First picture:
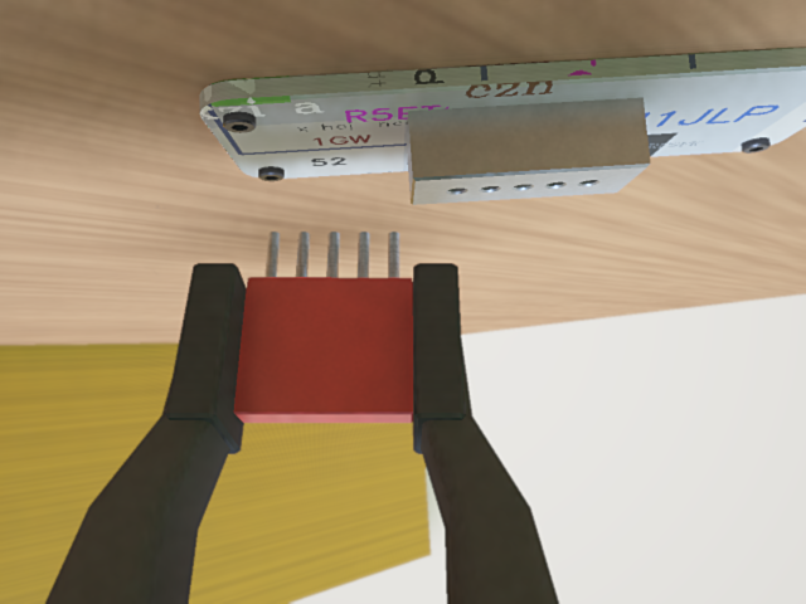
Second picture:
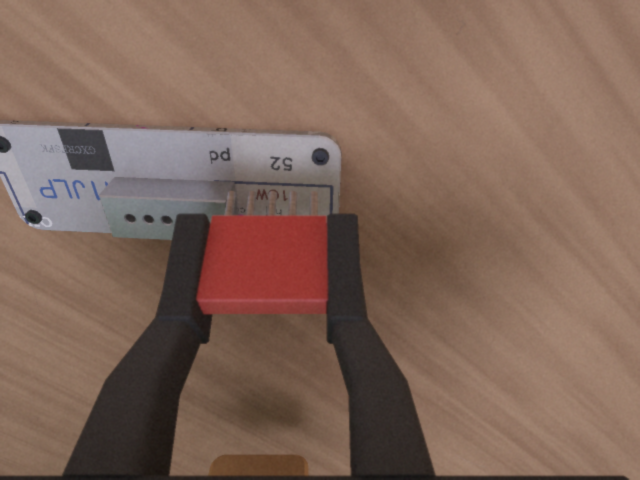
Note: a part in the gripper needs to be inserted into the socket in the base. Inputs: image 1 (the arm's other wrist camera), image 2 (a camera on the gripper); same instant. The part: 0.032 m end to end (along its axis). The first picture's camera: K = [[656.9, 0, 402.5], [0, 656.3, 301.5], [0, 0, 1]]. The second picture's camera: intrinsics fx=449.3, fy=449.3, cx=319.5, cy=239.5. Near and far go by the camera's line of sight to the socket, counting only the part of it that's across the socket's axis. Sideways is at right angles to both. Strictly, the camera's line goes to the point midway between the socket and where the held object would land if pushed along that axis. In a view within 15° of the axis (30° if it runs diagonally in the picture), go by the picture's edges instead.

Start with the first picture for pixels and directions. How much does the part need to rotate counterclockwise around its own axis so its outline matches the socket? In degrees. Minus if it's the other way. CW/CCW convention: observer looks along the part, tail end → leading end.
0

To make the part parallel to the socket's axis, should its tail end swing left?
no

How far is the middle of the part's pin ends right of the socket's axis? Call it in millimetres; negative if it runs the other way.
-30.9

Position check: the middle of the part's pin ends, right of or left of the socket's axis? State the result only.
left

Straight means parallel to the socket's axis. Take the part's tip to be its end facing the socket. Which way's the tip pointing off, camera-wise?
Away from the camera.

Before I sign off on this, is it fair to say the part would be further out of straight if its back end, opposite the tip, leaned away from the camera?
No

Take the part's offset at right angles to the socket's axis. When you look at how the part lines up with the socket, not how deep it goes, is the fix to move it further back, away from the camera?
No

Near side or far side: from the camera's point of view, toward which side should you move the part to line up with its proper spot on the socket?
Near side
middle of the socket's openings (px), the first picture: (522, 187)
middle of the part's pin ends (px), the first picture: (334, 234)
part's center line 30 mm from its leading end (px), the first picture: (326, 407)
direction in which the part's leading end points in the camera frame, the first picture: [0.00, -0.92, 0.39]
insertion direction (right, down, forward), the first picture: [-0.06, -0.99, 0.11]
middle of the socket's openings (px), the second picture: (166, 220)
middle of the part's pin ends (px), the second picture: (273, 193)
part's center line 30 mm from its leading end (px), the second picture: (264, 300)
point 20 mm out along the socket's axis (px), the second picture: (138, 268)
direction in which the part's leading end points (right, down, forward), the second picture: [0.00, -0.80, 0.59]
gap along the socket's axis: 2.9 mm
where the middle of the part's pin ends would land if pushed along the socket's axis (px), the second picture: (274, 187)
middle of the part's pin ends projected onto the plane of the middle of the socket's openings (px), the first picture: (333, 217)

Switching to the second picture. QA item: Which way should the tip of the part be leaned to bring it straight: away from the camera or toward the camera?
The tip should be leaned 13° away from the camera.

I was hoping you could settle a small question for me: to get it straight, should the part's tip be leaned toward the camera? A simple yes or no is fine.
No

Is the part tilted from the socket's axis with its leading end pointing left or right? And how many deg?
left, 11°

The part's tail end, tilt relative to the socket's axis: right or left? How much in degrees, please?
right, 11°
